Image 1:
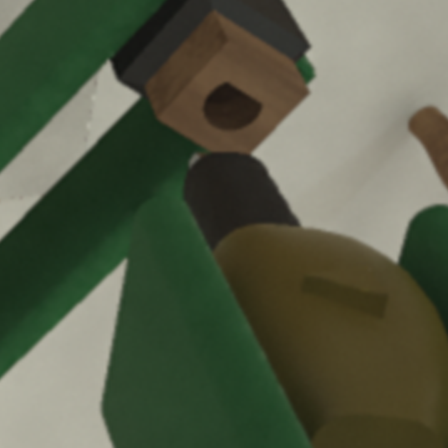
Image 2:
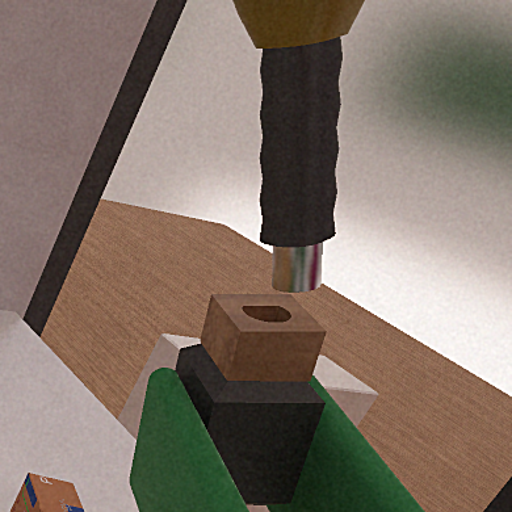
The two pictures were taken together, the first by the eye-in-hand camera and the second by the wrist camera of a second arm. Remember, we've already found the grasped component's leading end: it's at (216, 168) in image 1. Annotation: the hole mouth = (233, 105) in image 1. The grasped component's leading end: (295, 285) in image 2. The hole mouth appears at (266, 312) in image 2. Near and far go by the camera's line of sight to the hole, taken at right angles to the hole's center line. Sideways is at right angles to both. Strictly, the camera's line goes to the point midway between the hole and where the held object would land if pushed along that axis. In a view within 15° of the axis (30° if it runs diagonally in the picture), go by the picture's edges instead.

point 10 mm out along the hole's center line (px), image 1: (261, 163)
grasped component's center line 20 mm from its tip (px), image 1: (259, 251)
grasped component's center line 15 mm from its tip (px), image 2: (299, 137)
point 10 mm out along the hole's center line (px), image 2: (291, 226)
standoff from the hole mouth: 5 mm
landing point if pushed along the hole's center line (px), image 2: (282, 328)
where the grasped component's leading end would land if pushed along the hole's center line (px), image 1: (203, 139)

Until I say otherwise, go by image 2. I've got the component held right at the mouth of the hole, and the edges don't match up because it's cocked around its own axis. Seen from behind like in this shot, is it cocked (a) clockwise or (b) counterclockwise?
b

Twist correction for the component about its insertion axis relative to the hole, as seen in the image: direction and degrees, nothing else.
clockwise 31°

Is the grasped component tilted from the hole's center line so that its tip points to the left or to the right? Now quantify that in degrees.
13 deg right

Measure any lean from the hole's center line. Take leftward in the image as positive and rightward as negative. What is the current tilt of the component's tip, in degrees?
-13°

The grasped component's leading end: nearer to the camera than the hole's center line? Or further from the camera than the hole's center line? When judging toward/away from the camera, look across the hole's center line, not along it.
nearer

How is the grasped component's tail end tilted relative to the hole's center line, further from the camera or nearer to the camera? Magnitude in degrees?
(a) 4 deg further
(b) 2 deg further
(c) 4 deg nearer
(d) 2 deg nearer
b

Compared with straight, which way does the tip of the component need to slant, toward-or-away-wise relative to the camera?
Away from the camera
